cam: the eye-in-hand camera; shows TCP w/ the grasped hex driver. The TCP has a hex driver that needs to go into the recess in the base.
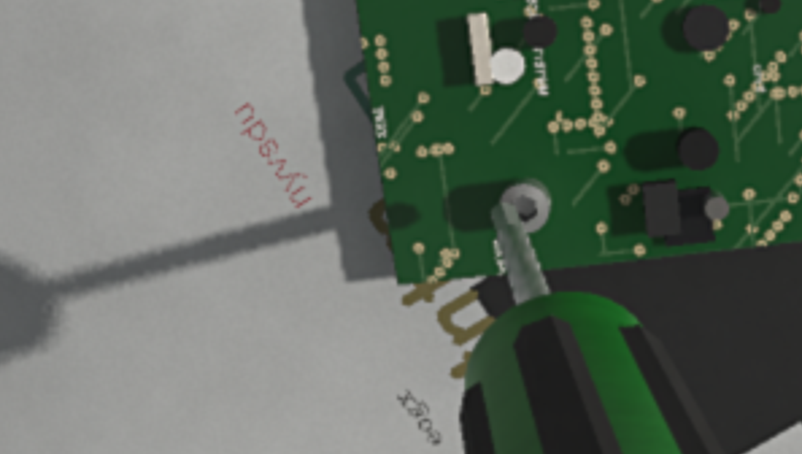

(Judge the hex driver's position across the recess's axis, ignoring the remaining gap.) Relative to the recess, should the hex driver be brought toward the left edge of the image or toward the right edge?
It should be brought toward the right edge.
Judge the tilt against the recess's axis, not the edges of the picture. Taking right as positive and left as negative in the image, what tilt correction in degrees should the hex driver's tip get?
11°
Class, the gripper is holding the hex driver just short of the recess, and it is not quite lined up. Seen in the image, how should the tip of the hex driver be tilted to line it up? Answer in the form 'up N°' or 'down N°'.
down 8°
